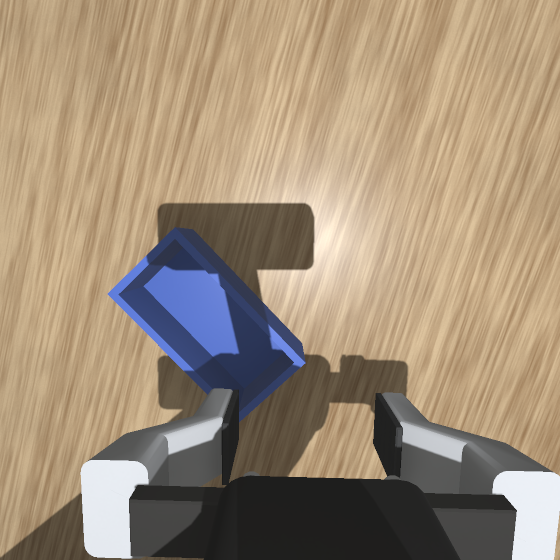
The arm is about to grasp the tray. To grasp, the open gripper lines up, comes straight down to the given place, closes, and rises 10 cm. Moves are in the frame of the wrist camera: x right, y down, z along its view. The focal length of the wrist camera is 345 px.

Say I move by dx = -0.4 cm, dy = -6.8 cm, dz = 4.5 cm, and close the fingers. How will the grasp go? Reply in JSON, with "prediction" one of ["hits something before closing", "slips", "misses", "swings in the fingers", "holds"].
{"prediction": "hits something before closing"}

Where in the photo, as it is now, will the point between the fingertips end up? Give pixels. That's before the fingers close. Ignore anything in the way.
(292, 256)

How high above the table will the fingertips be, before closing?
1.5 cm

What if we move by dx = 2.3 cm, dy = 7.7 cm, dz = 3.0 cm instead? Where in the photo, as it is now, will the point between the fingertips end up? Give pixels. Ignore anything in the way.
(348, 547)

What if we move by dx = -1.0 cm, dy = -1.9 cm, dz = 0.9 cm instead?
(282, 364)
